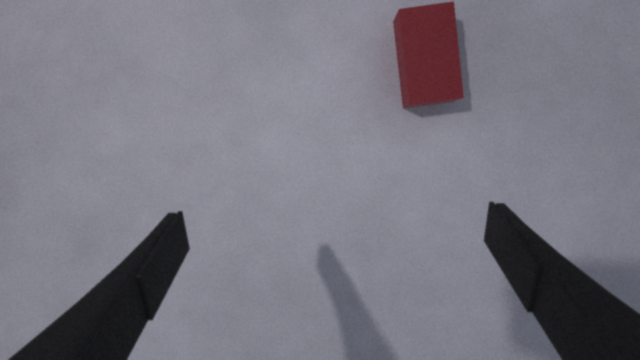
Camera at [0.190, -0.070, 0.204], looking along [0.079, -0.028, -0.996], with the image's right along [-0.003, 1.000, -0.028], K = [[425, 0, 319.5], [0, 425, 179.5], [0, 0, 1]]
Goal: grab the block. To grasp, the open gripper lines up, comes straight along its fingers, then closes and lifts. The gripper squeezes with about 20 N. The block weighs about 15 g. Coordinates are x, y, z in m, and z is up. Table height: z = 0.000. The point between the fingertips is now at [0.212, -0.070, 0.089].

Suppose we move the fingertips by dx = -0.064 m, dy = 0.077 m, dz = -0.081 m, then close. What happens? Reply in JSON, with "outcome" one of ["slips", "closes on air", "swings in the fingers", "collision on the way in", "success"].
{"outcome": "collision on the way in"}

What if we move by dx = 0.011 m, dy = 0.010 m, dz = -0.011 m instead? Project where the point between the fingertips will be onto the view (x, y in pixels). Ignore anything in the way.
[368, 255]

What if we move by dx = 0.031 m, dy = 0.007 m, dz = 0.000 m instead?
[357, 335]

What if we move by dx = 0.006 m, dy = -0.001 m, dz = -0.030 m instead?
[331, 225]

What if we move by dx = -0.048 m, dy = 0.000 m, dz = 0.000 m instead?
[336, 48]

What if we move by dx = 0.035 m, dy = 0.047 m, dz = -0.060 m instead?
[446, 282]

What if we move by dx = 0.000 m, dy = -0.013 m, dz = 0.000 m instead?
[288, 225]

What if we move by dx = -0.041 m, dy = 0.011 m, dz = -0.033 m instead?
[367, 90]

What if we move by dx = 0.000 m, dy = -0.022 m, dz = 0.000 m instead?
[254, 225]
